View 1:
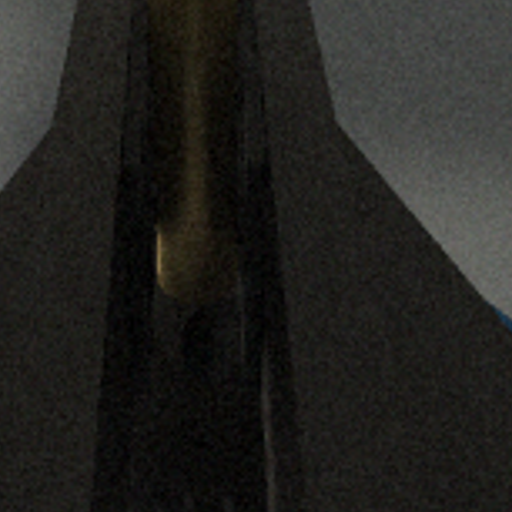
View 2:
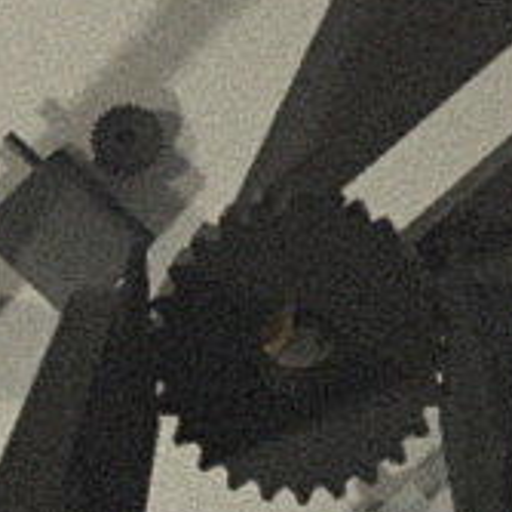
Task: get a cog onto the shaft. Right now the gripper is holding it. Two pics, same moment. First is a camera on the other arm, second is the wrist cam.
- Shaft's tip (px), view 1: [198, 281]
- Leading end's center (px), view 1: [228, 339]
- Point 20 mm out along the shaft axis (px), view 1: [201, 474]
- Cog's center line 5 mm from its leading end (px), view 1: [235, 383]
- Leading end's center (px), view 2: [298, 326]
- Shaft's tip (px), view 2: [260, 323]
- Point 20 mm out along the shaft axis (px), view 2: [250, 356]
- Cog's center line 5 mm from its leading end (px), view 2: [298, 341]
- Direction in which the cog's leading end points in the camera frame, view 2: [-0.01, -0.03, 1.00]
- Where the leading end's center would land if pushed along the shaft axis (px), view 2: [298, 322]
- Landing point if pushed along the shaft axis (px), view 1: [228, 310]
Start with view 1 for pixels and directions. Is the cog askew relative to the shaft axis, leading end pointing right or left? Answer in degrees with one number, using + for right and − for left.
-6
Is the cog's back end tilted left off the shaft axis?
No
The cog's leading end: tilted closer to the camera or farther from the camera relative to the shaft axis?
Closer
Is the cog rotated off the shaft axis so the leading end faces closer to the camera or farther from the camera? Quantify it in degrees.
Closer, 5°
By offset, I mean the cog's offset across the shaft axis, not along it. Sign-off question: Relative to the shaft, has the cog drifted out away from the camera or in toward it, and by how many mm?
In toward the camera, 3 mm
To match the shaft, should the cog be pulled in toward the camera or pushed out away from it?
Pushed out
